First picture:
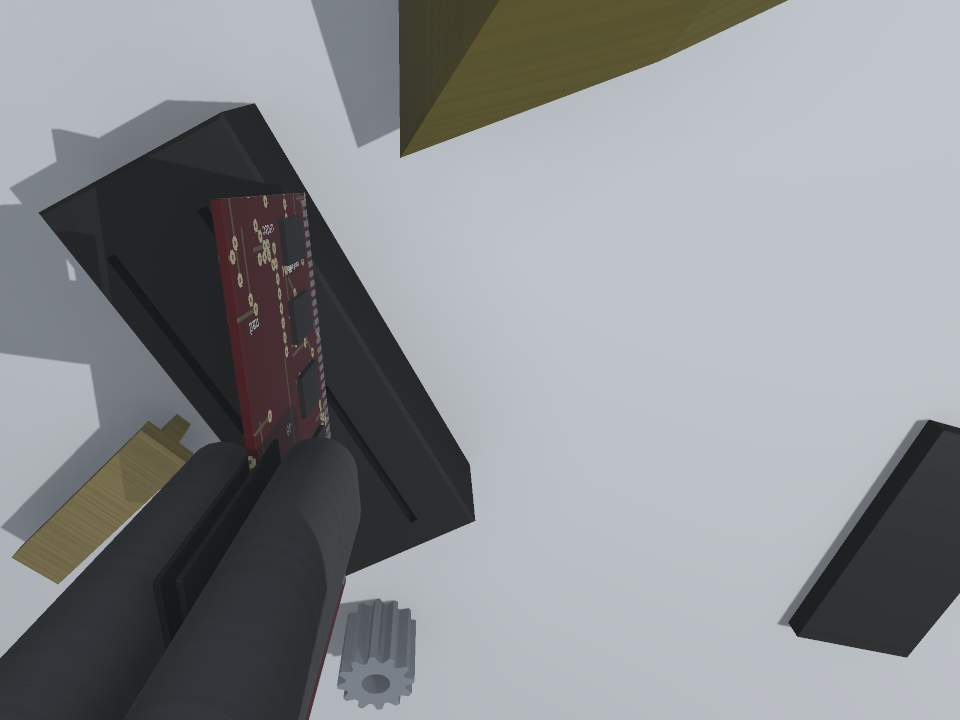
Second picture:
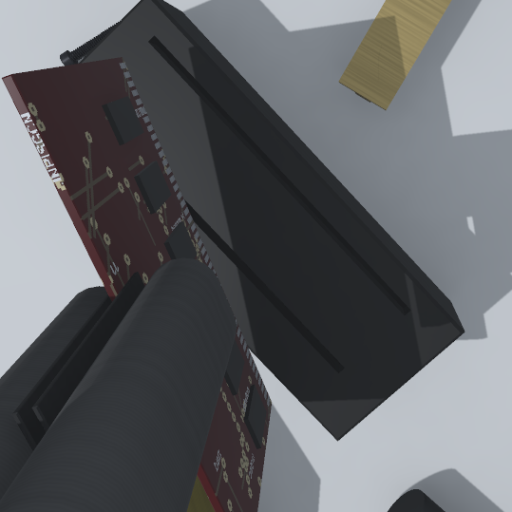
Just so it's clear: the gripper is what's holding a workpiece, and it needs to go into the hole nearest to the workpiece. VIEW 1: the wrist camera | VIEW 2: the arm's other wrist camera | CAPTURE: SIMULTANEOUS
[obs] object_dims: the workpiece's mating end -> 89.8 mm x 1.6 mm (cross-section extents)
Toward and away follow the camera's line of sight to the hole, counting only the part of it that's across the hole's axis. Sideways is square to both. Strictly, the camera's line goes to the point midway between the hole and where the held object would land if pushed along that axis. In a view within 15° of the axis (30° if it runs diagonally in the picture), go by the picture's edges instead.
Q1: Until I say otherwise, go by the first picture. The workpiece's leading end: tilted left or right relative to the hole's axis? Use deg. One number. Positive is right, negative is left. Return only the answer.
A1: 5

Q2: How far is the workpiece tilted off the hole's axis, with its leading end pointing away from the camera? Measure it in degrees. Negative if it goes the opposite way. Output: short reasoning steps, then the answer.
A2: If it were straight, the workpiece would be seen about 31° from end-on
It's seen about 22° from end-on
Its tail end leans 31 - 22 = 9° toward the camera, so its leading end points away from the camera
Final answer: 9

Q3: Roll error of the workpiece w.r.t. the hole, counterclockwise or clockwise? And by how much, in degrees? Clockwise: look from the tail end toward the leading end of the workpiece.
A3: 24 degrees clockwise

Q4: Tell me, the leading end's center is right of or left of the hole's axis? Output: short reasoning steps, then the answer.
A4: Leading end at [323, 403], hole at [321, 384]
Gap along the axis ≈ 7.8 mm
Pushed straight in, it lands at [328, 386]
Its miss has a component of 8.0 px right
Scale that way ≈ 4.43 px/mm
Offset = 8.0 / 4.43 = 1.8 mm
Final answer: Right
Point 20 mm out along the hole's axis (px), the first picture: [306, 430]
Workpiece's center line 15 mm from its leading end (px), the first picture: [309, 428]
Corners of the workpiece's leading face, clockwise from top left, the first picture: [298, 204], [306, 203], [345, 572], [338, 572]
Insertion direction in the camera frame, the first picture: [-0.07, -0.43, 0.90]
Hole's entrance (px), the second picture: [216, 239]
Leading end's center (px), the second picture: [200, 245]
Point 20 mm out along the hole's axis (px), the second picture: [193, 257]
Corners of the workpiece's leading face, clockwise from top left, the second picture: [120, 69], [127, 66], [268, 394], [262, 396]
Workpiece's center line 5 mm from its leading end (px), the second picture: [196, 252]
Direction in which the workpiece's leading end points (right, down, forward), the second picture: [-0.04, -0.27, 0.96]
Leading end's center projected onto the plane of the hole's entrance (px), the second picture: [209, 238]

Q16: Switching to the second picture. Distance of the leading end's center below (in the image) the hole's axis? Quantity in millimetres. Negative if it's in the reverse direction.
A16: -0.1

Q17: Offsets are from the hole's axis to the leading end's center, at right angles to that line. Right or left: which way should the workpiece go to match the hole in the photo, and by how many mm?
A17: Right, 1.8 mm
